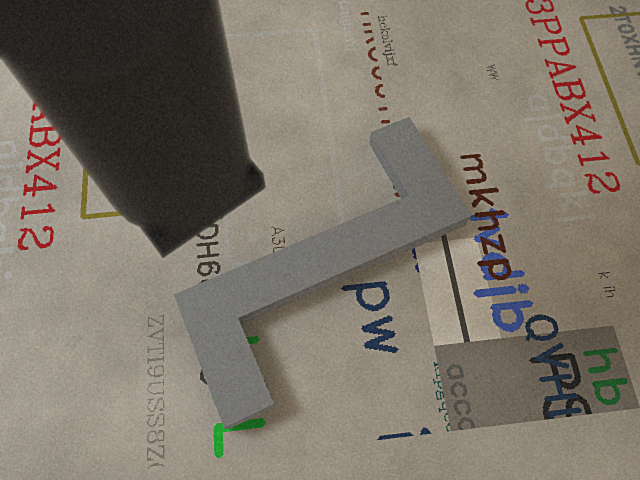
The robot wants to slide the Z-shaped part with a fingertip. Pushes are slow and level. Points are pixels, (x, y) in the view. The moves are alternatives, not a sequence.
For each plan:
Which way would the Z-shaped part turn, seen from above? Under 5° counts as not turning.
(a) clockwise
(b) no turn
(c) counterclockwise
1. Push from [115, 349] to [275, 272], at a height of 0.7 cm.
b
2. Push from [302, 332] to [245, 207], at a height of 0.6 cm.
a
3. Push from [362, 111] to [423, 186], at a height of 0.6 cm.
a
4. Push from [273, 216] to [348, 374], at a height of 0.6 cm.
c
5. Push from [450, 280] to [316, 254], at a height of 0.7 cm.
c
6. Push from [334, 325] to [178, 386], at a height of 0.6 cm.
a
